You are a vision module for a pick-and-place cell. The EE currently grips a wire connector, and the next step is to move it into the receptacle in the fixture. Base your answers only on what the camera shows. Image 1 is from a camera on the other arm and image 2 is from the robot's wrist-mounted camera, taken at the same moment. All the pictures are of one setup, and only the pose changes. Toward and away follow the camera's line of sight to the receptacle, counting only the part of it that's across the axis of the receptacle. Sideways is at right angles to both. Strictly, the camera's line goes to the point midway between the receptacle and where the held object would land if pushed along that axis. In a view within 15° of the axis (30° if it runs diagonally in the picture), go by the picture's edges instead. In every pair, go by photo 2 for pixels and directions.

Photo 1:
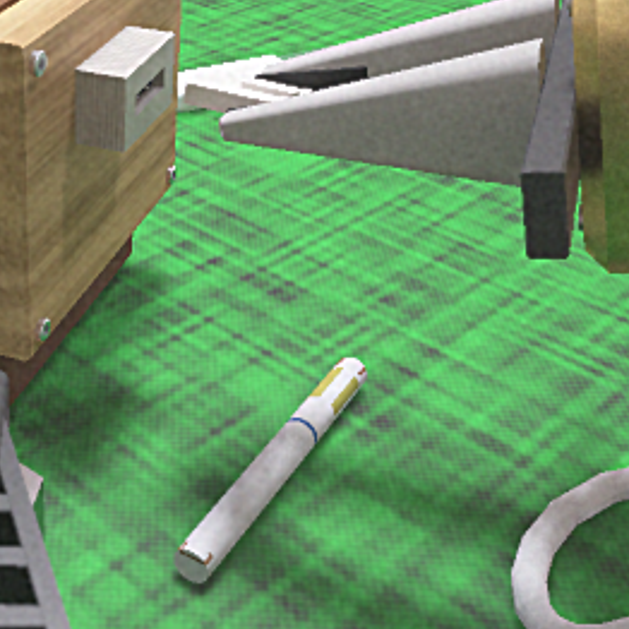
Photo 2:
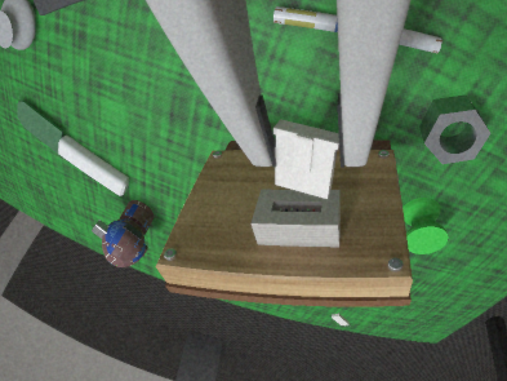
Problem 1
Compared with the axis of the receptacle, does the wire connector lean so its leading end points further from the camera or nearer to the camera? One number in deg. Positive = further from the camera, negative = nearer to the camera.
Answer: 2.2
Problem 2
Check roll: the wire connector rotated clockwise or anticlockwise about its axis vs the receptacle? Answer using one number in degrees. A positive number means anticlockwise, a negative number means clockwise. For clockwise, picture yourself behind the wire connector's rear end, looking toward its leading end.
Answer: -11.5
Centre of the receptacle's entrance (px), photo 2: (296, 206)

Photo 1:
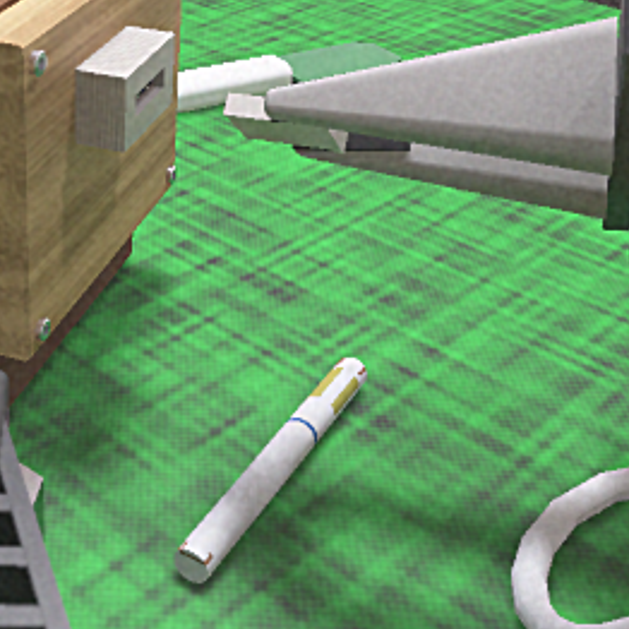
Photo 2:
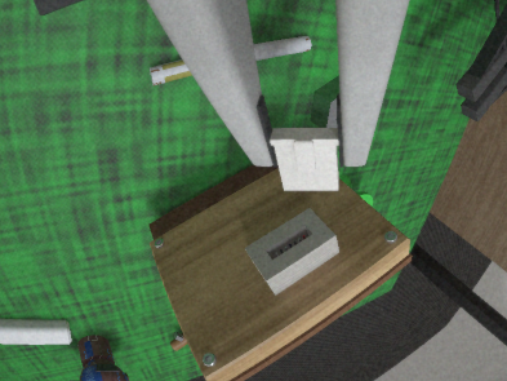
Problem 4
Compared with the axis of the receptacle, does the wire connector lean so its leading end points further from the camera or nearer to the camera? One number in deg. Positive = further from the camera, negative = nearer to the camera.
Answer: 2.8
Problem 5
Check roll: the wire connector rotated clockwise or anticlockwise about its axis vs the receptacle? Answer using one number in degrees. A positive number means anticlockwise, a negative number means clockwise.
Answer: -38.9
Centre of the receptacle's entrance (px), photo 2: (289, 242)

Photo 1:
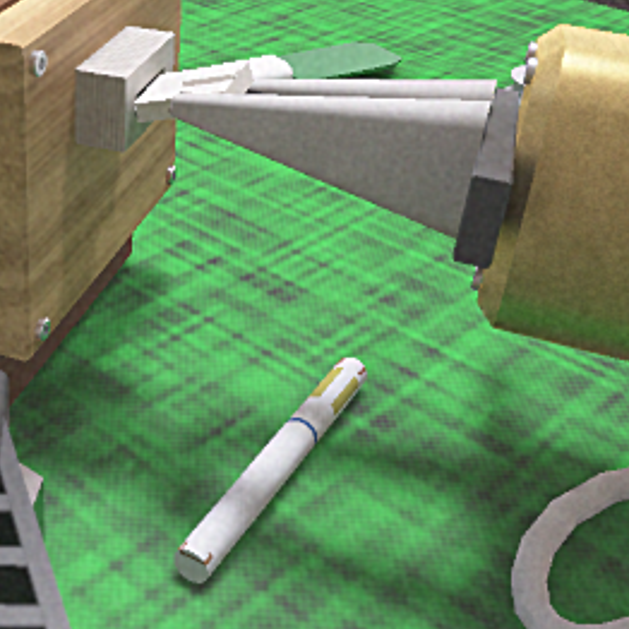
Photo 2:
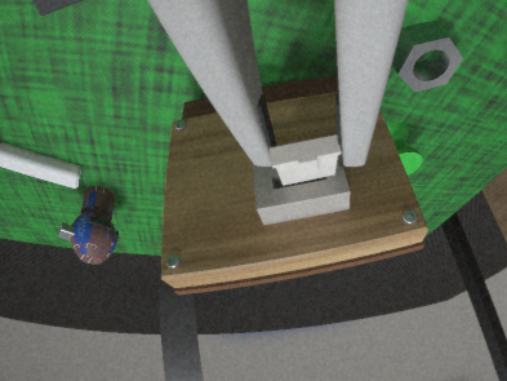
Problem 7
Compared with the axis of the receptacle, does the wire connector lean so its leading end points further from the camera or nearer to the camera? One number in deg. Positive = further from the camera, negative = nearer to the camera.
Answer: 17.2
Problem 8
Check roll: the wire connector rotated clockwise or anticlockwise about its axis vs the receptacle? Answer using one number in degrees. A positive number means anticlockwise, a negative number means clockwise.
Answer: 1.3
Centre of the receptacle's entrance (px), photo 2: (299, 177)

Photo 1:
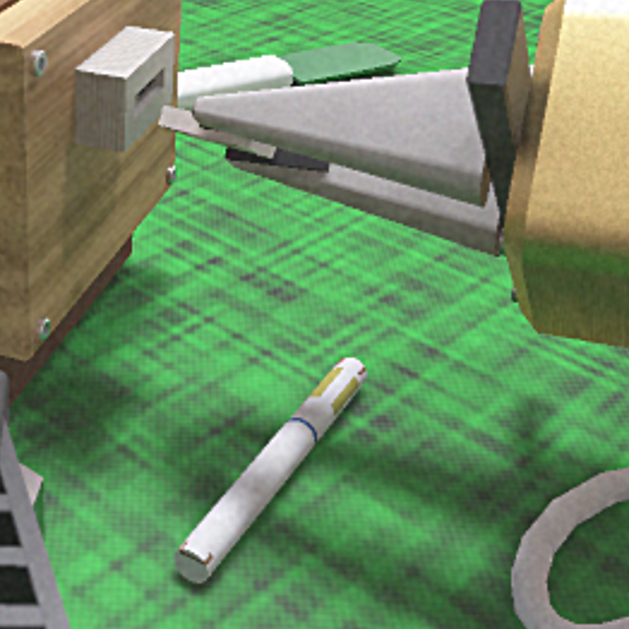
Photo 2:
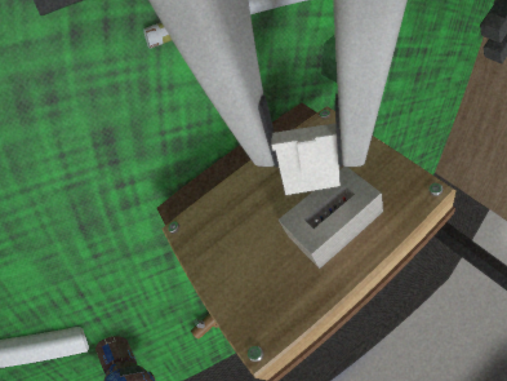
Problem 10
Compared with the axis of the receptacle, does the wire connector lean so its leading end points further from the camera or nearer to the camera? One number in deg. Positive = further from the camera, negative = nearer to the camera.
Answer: -3.4
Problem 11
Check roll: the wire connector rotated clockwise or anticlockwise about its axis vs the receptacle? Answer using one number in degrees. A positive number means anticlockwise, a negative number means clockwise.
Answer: -30.1
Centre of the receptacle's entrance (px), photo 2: (329, 206)

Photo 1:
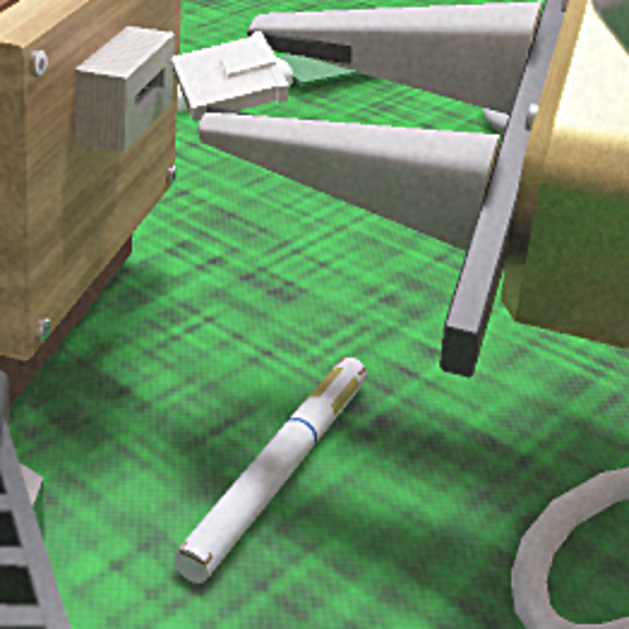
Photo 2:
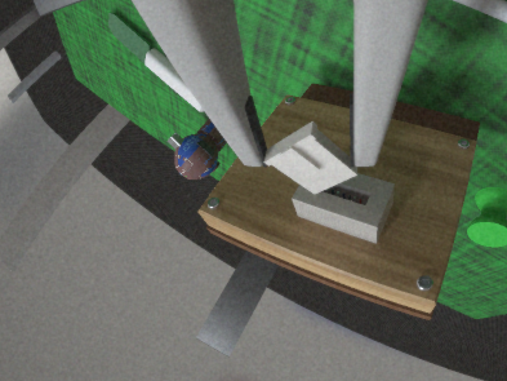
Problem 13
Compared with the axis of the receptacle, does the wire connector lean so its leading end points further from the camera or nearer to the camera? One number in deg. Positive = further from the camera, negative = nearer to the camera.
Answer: -5.7
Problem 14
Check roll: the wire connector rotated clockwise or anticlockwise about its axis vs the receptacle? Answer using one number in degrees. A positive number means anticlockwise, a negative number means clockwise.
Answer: 22.3
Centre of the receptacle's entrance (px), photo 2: (343, 191)

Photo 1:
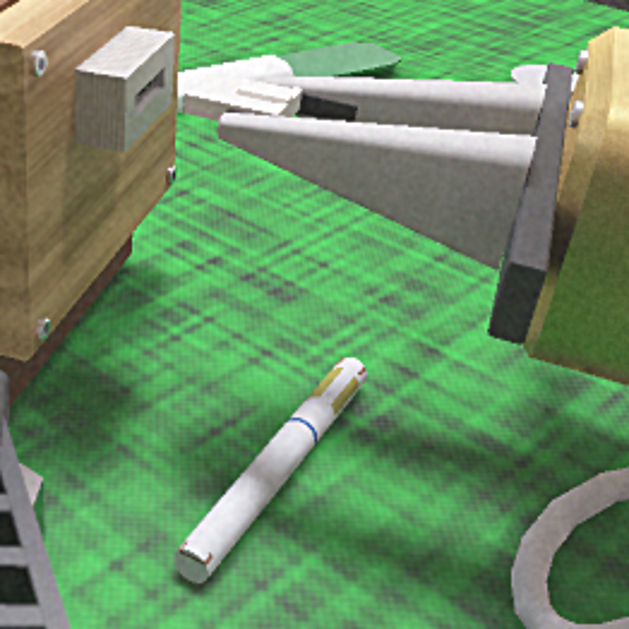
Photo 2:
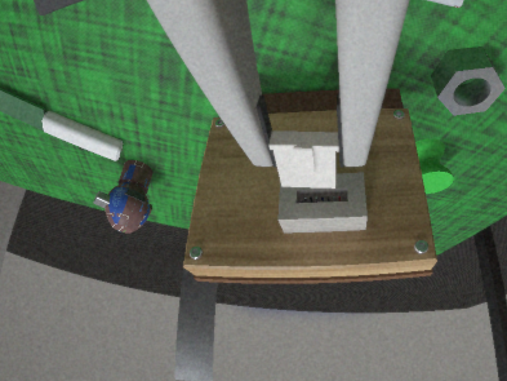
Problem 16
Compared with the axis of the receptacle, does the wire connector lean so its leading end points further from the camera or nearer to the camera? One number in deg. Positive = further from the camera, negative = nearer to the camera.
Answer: -2.0
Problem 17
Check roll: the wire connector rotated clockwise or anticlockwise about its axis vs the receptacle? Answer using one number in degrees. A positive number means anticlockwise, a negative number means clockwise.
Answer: -3.5
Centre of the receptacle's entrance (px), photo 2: (322, 195)
